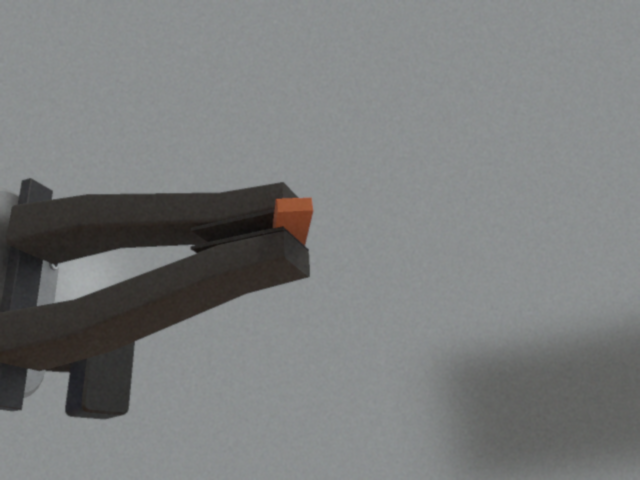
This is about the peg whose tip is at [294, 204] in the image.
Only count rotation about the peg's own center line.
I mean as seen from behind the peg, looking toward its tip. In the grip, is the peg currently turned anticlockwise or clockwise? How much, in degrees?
clockwise, 4 degrees
